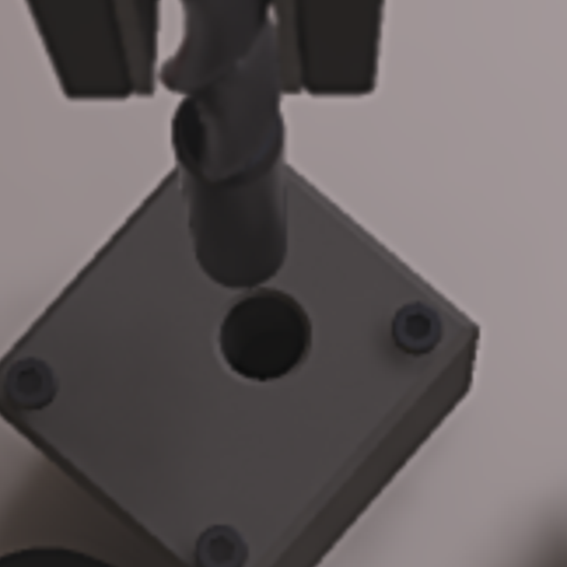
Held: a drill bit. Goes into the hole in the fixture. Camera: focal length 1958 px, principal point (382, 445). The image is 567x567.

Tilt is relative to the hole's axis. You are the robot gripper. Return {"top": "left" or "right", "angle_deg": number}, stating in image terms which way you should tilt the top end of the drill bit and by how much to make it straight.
{"top": "left", "angle_deg": 4}

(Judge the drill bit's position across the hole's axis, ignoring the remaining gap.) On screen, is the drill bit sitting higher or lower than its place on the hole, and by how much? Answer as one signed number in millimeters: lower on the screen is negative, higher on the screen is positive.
+6.2 mm
